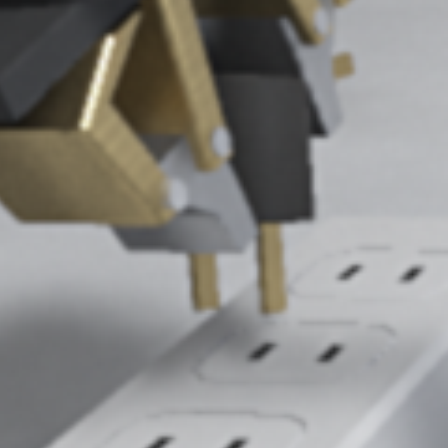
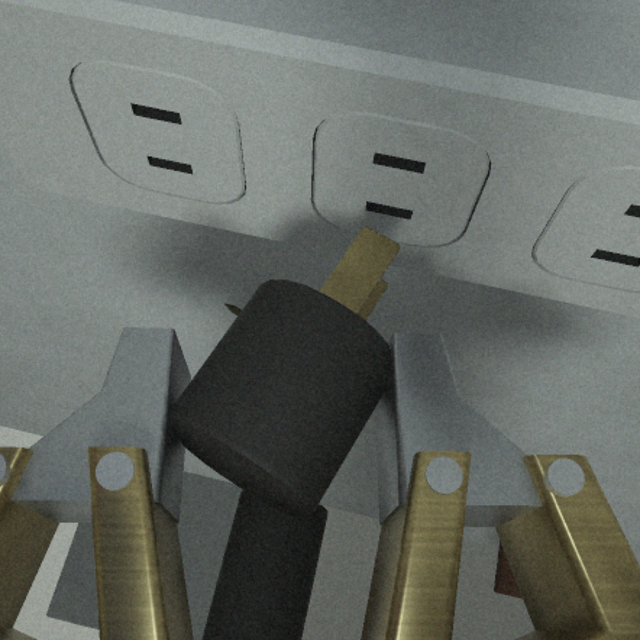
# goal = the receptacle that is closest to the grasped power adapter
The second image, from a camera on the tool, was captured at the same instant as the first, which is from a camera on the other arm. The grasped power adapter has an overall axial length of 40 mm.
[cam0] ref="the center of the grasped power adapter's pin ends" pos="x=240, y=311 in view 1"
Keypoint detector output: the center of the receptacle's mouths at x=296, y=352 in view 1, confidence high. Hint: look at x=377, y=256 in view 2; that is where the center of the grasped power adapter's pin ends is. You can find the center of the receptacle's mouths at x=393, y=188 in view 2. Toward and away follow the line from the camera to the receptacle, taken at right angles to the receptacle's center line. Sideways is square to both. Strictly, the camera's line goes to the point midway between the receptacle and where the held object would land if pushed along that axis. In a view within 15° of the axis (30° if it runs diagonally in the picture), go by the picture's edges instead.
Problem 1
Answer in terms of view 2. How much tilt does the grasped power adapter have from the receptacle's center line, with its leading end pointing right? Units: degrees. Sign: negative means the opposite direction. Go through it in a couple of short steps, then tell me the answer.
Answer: Leading end at x=377, y=256
30 mm back along its center line: x=275, y=412
If it were straight, that would be at x=336, y=437
The difference has a component of 65.1 px left
At about 7.01 px/mm, that's 65.1 / 7.01 = 9.3 mm
Its rear end leans asin(9.3 / 30) = 18° that way, so its leading end points right
=> 18
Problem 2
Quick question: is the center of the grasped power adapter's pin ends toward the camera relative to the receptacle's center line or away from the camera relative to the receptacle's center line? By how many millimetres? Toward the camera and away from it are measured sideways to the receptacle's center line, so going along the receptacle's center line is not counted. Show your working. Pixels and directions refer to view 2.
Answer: View 2: leading end at x=377, y=256, receptacle at x=393, y=188
View 1: leading end at x=240, y=311, receptacle at x=296, y=352
Let g be the gap along the axis, d the offset away from view 2's camera, and s the offset to the right in view 2
s ≈ -0.2 mm
In view 2 it looks 11.0 mm out along the axis: 0.82 g + 0.57 d = 11.0
In view 1 it looks -7.3 mm across the axis (right is positive): -0.86 d - 0.52 s = -7.3
Solving: g = 7.4 mm, d = 8.6 mm
=> Away, 8.6 mm
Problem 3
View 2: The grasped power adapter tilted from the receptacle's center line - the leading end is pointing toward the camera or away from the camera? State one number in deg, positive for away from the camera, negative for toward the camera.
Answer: 1
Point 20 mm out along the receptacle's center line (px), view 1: x=268, y=245
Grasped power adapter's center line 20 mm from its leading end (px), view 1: x=231, y=195
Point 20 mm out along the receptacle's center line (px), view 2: x=367, y=304
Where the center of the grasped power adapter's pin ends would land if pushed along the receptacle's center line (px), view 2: x=385, y=217
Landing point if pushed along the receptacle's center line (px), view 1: x=251, y=350
